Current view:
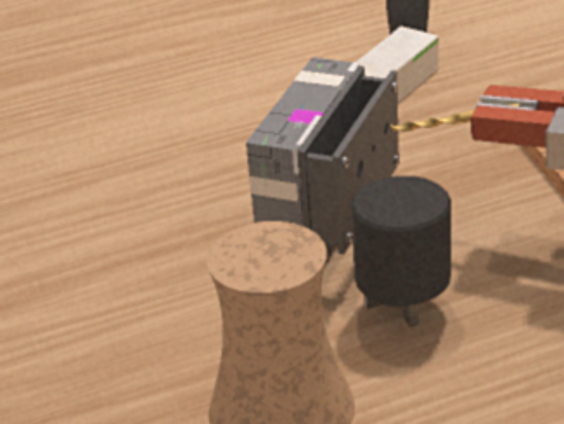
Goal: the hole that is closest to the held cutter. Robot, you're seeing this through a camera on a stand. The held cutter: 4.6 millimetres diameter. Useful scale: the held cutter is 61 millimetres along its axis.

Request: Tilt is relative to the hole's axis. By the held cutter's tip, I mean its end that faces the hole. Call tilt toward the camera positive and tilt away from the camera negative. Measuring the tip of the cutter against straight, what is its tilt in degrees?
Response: -12°
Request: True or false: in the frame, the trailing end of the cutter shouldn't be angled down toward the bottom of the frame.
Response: False
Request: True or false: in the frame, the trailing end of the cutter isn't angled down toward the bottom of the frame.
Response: True
